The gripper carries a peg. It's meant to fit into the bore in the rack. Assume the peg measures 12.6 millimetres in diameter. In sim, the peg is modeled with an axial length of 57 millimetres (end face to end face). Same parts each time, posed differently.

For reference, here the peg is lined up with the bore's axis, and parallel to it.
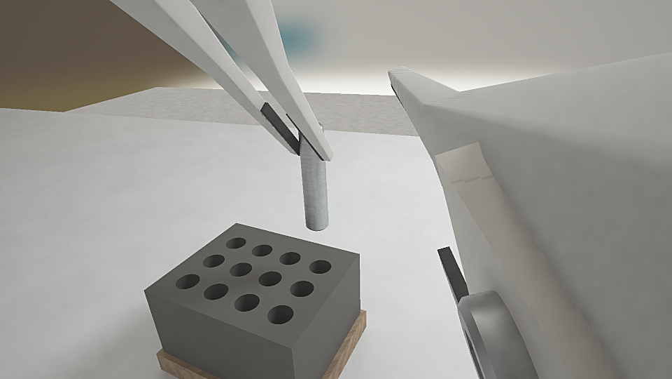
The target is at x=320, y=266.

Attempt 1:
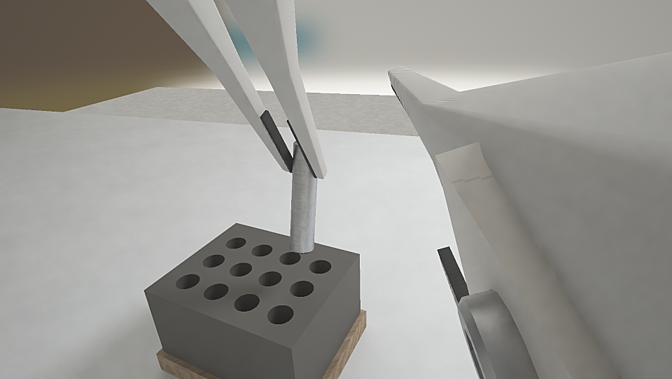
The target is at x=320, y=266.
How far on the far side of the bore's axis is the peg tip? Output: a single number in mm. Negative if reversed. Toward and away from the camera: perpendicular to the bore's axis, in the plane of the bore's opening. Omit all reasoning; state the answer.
-12.4
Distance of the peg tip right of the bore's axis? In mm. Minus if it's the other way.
-9.4

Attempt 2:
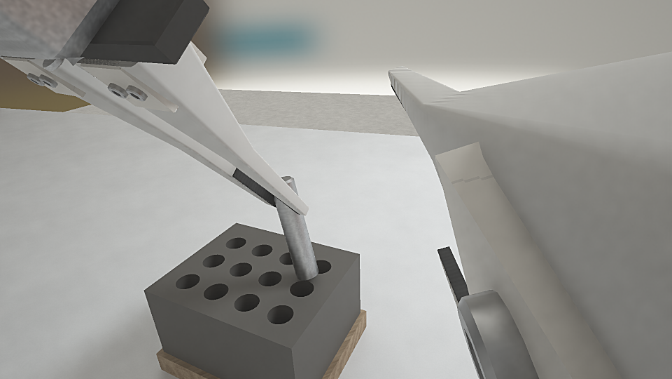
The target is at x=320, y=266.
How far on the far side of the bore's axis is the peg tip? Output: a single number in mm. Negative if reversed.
-9.2
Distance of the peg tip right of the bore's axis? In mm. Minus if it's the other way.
-7.2

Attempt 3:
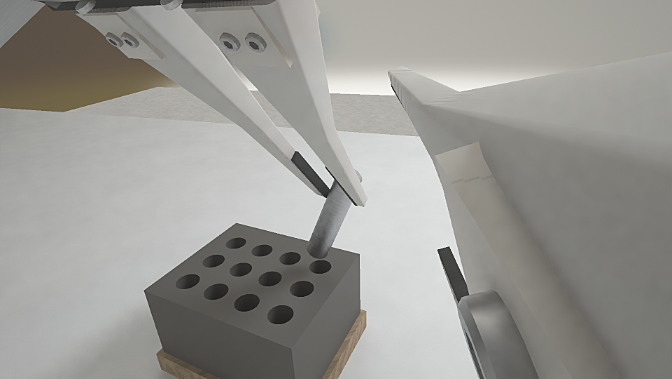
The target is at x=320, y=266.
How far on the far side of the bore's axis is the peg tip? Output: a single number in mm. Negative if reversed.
-1.0
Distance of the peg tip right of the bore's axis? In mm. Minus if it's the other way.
-1.2

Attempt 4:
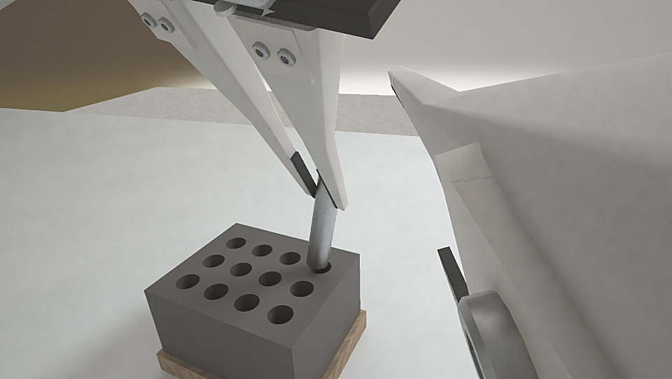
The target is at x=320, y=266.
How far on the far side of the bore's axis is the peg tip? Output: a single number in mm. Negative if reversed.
-2.2
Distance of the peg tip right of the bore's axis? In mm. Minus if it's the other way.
-1.8

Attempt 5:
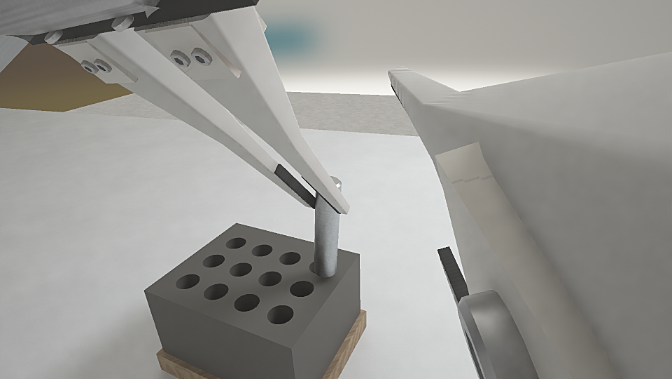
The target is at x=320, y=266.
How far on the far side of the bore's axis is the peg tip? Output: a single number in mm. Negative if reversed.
-8.1
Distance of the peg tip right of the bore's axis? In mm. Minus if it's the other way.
2.6

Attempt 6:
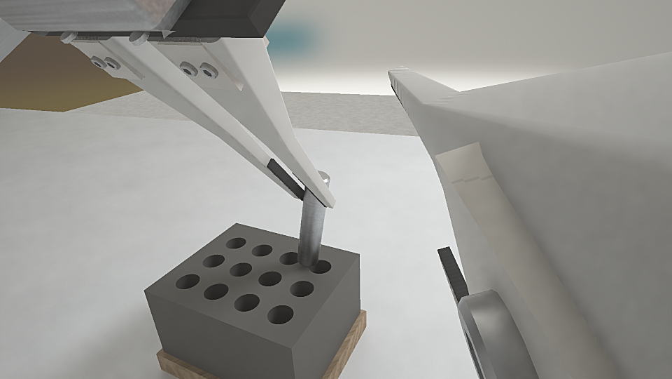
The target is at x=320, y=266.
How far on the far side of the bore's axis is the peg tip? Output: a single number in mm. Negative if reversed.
4.8
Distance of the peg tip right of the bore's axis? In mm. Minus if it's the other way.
-7.0

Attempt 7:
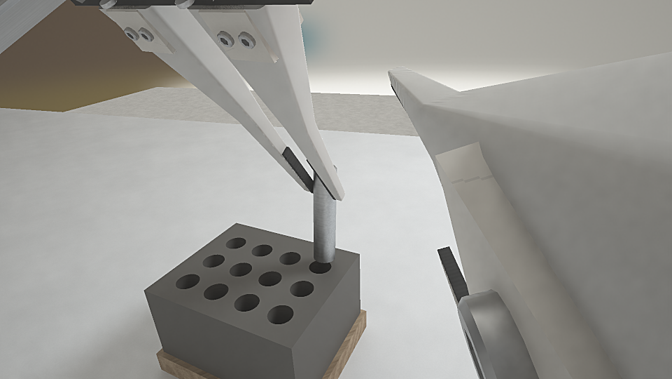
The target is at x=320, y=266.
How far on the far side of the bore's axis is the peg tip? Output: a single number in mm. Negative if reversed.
2.8
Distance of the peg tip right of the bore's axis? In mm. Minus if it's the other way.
2.8
